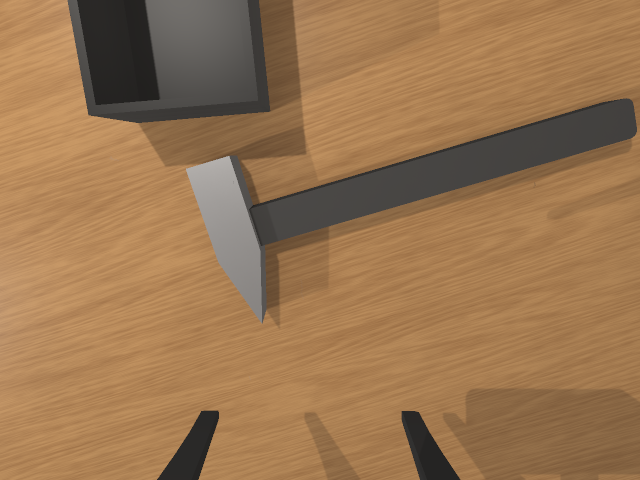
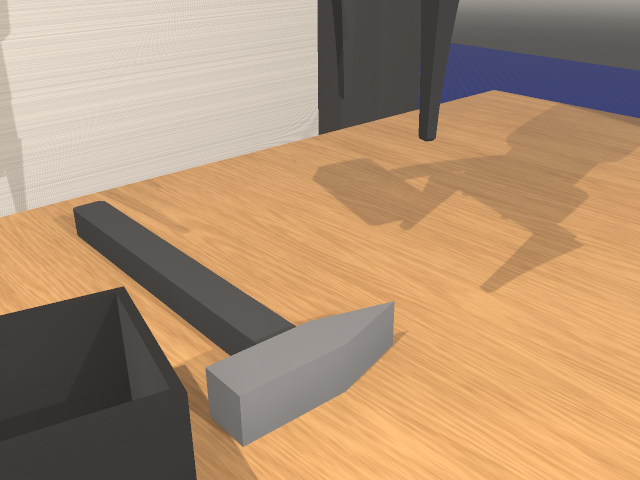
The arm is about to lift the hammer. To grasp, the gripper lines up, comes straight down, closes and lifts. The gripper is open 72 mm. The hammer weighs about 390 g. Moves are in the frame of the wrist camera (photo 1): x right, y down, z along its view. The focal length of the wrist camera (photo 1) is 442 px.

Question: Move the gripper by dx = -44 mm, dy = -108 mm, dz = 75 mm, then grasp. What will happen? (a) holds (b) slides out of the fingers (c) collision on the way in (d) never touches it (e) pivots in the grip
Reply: a

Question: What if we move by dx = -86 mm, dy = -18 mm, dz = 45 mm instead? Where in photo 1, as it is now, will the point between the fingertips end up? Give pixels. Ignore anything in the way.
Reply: (139, 343)

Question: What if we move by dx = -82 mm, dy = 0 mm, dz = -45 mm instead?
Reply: (27, 475)
